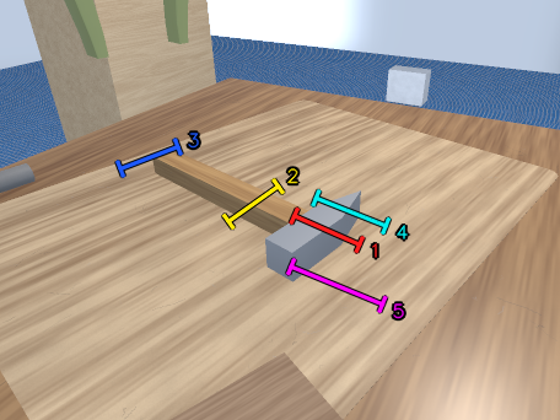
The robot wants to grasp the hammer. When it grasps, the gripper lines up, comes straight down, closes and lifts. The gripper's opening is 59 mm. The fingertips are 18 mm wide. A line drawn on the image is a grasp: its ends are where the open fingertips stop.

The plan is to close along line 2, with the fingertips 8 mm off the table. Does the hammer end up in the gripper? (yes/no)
yes
